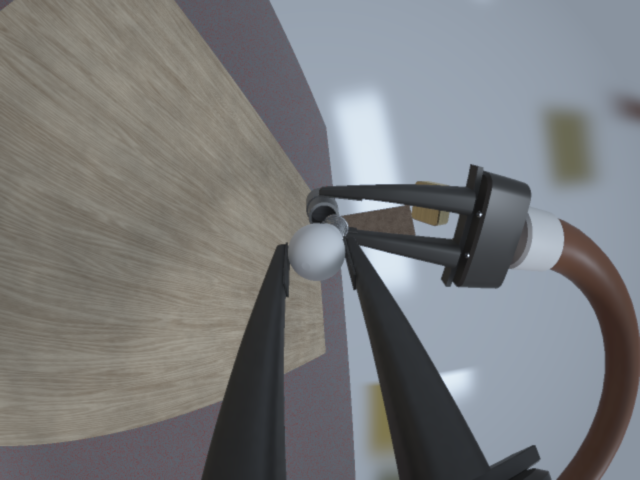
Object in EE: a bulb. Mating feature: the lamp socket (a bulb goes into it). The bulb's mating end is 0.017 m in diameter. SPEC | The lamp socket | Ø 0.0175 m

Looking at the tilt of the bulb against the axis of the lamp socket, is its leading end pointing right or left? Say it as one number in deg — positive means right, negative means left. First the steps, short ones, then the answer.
Leading end at (335, 226)
30 mm back along its center line: (320, 247)
If it were straight, that would be at (342, 246)
The difference has a component of 22.0 px left
At about 1.91 px/mm, that's 22.0 / 1.91 = 11.5 mm
Its tail end leans asin(11.5 / 30) = 23° that way, so its leading end points right
So: 23
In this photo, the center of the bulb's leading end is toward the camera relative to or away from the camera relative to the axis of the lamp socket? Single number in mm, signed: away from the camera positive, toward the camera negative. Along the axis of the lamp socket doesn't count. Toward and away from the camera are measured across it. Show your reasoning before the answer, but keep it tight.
Leading end at (335, 226), lamp socket at (324, 217)
Gap along the axis ≈ 14.4 mm
Pushed straight in, it lands at (333, 219)
Its miss has a component of 4.3 px away from the camera
Scale that way ≈ 1.38 px/mm
Offset = 4.3 / 1.38 = 3.1 mm
So: 3.1
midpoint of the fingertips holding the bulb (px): (315, 246)
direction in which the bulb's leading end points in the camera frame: [0.33, -0.41, 0.85]
